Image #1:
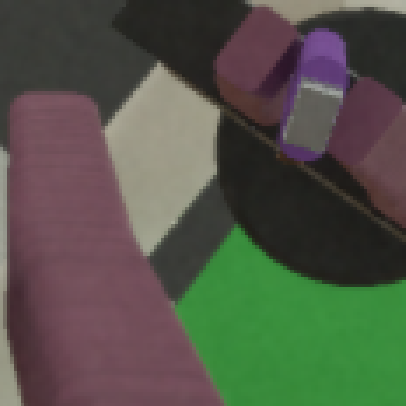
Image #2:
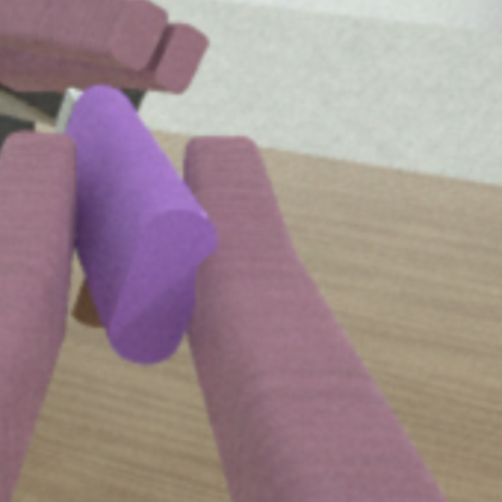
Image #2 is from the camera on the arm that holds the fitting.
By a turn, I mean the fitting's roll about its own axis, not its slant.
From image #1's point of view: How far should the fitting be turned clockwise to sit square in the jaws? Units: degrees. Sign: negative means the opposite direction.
17.8

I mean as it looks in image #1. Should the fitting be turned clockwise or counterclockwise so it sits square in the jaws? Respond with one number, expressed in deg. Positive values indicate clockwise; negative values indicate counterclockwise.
17.8

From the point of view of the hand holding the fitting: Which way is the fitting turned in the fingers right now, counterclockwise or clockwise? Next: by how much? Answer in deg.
clockwise, 17.8 deg

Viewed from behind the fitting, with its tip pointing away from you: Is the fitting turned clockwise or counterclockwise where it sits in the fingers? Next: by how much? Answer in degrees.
clockwise, 17.8 deg
